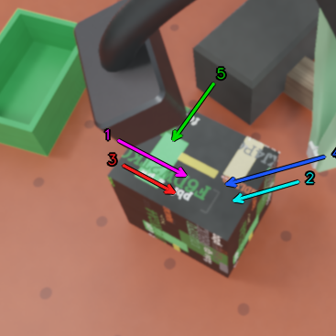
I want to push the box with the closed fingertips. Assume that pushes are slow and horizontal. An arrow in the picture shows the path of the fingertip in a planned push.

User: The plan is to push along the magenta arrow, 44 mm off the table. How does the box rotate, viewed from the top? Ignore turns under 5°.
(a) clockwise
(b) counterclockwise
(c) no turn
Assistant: c
